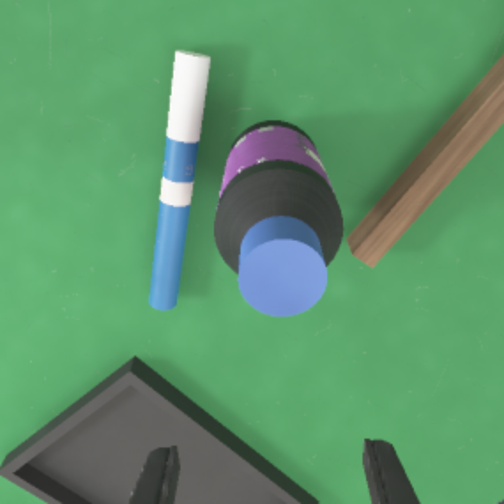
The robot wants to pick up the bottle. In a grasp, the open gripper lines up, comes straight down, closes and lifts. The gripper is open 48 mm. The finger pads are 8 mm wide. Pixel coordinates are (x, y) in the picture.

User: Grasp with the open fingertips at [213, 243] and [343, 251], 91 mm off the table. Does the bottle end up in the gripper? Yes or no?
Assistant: Yes
